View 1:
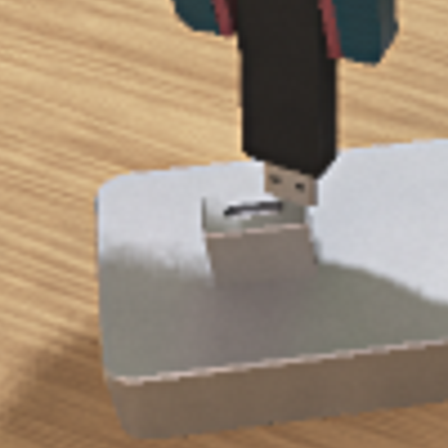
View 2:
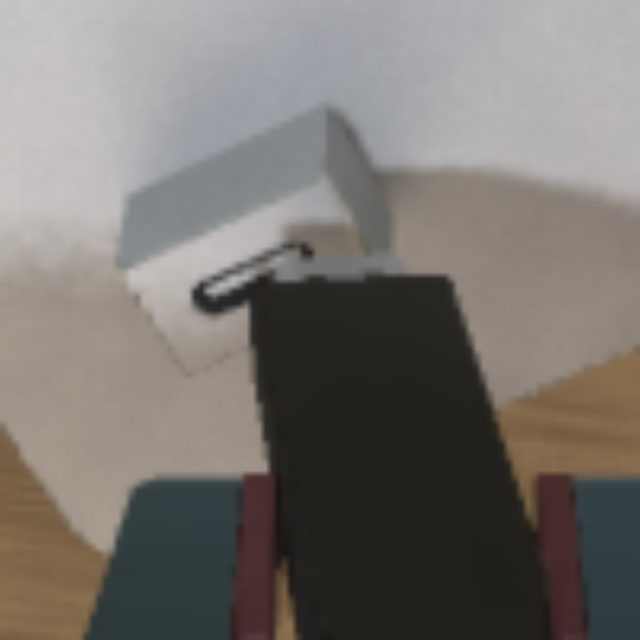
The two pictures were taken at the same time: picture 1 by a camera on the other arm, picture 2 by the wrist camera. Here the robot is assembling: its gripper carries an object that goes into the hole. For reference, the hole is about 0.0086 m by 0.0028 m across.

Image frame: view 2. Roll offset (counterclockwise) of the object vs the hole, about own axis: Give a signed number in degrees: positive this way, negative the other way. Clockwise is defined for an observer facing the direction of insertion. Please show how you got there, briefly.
Across its leading end, its midline runs from [273, 276] to [403, 268]
Matched to the hole, that would run from [281, 303] to [396, 241]
So it's rolled about 27° clockwise
=> -27

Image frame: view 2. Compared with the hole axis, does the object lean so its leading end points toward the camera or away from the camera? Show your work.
If it were straight, the object would be seen about 31° from end-on
It's seen about 26° from end-on
Its back end leans 31 - 26 = 5° toward the camera, so its leading end points away from the camera
=> Away

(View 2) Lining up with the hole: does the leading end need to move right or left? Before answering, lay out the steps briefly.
Leading end at [338, 272], hole at [253, 279]
Gap along the axis ≈ 2.2 mm
Pushed straight in, it lands at [339, 254]
Its miss has a component of 84.6 px right
Scale that way ≈ 15.77 px/mm
Offset = 84.6 / 15.77 = 5.4 mm
=> Left

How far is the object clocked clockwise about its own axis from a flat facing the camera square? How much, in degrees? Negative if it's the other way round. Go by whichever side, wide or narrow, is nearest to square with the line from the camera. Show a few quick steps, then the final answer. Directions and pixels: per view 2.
Across its leading end, its midline runs from [273, 276] to [403, 268]
Square to the camera, that would run from [275, 288] to [402, 256]
So it's rolled about 12° clockwise
=> +12

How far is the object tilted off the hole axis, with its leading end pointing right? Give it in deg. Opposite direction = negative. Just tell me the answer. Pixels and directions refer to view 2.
-7

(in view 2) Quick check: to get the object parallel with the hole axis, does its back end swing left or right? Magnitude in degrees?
Left, 7 degrees

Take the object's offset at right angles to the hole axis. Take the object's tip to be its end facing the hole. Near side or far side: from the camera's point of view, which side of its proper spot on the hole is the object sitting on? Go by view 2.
Near side
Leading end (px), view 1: [291, 197]
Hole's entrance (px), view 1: [253, 209]
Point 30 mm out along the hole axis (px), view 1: [214, 32]
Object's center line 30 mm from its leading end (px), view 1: [287, 14]
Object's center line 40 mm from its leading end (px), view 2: [423, 620]
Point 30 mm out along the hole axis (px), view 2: [230, 564]
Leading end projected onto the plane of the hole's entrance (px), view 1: [293, 209]
